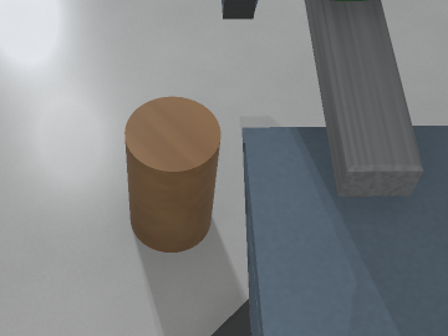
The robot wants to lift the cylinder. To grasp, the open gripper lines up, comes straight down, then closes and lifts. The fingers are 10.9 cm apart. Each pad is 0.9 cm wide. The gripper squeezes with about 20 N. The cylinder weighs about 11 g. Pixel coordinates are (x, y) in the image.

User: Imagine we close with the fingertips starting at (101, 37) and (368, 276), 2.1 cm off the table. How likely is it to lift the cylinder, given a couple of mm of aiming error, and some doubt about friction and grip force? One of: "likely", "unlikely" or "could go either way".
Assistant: unlikely
